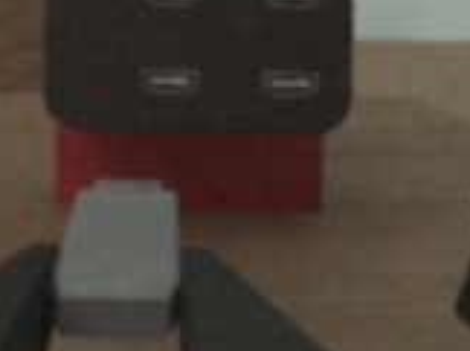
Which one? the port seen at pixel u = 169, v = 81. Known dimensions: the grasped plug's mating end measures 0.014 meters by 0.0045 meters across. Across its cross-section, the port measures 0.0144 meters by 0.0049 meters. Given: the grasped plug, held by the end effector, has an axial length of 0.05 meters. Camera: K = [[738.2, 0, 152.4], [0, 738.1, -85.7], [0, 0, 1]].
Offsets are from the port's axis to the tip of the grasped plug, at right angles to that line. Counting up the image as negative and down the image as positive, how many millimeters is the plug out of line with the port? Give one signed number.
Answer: +10 mm

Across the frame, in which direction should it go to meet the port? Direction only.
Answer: right

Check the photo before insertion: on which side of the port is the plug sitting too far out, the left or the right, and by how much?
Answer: The left, 9 mm

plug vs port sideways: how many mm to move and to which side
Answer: 9 mm, right
